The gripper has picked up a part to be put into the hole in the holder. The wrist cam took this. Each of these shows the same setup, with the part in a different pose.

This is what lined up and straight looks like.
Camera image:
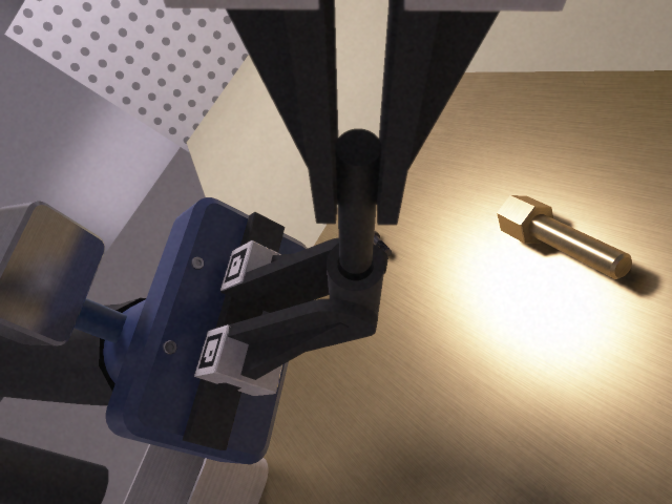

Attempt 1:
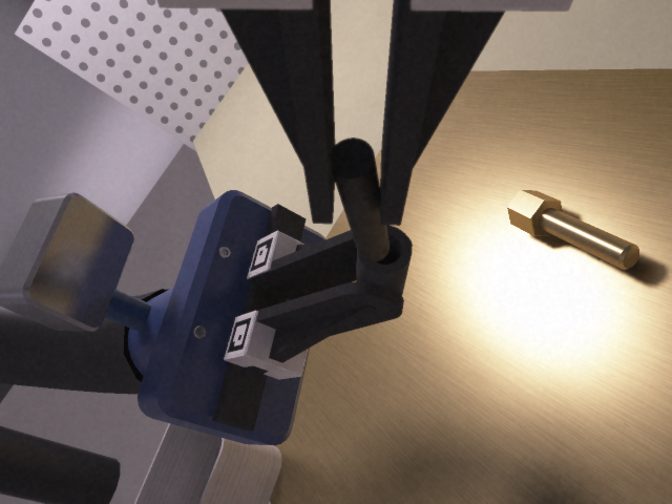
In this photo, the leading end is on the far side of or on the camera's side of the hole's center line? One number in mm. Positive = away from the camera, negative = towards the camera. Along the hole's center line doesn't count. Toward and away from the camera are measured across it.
-4.9
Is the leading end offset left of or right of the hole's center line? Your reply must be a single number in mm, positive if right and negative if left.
-3.1

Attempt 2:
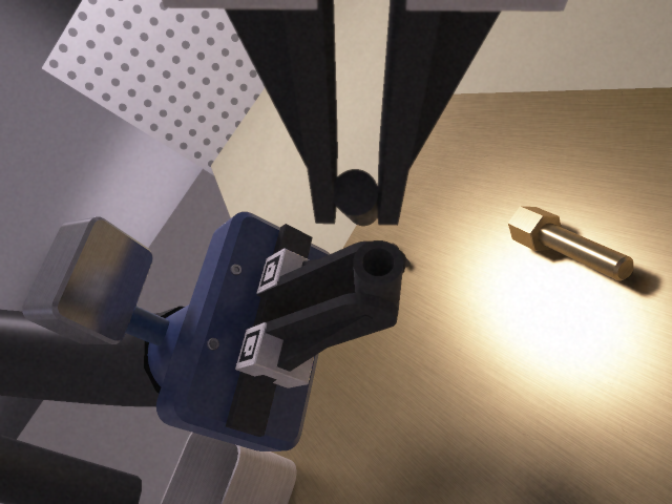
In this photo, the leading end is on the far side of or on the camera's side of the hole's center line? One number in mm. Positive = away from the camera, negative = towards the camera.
+1.1
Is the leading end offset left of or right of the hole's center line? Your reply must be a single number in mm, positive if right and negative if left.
-4.1

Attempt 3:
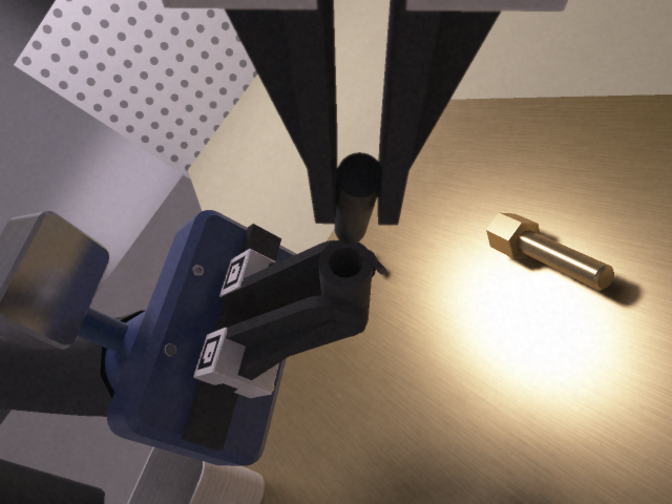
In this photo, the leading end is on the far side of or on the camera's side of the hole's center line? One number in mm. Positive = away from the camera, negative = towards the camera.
+2.6
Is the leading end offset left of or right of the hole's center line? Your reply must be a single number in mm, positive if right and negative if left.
+1.3

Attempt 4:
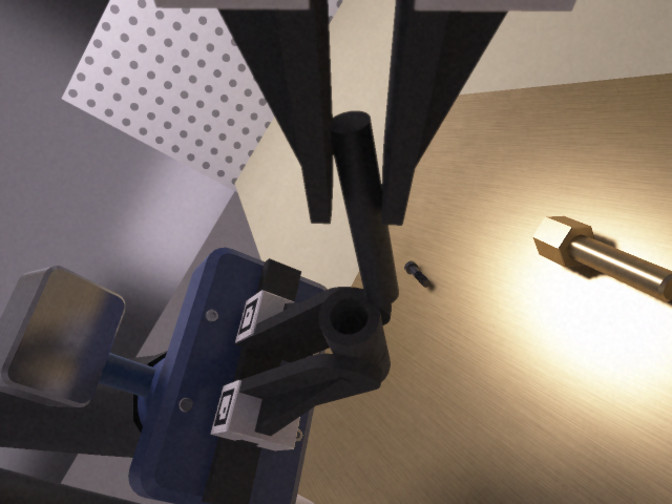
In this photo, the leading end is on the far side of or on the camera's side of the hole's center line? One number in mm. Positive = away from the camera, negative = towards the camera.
+2.3
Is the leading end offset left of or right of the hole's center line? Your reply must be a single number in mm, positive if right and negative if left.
+9.4

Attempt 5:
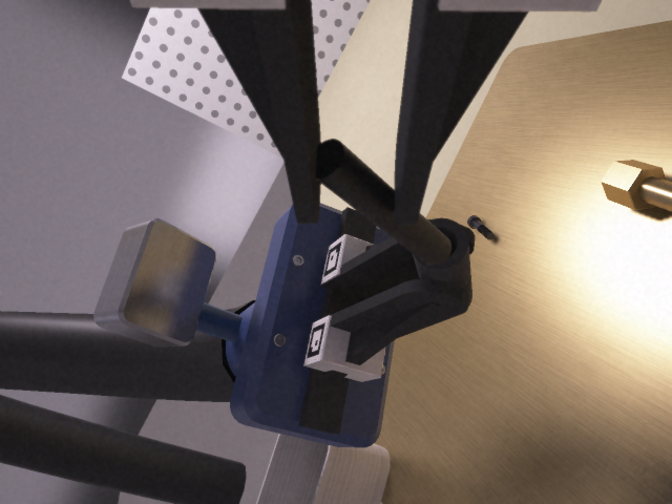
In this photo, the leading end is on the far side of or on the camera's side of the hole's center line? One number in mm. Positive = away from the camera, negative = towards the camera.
-6.8
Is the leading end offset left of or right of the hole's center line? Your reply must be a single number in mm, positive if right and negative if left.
-1.2

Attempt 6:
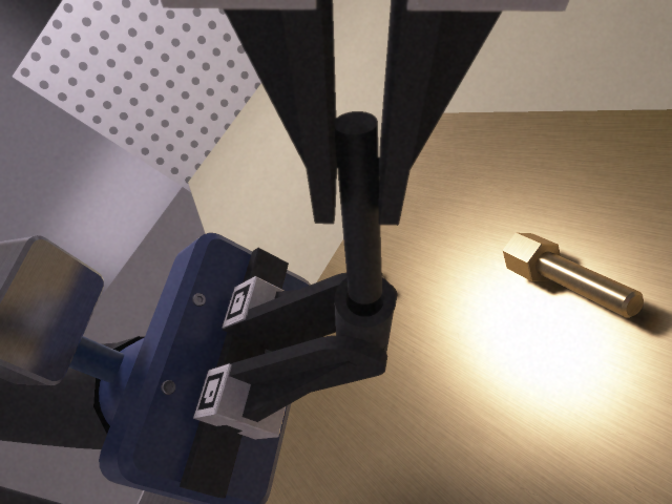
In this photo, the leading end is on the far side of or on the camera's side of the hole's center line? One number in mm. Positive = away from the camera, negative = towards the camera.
+0.4
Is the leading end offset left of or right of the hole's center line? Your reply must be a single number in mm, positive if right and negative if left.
0.0
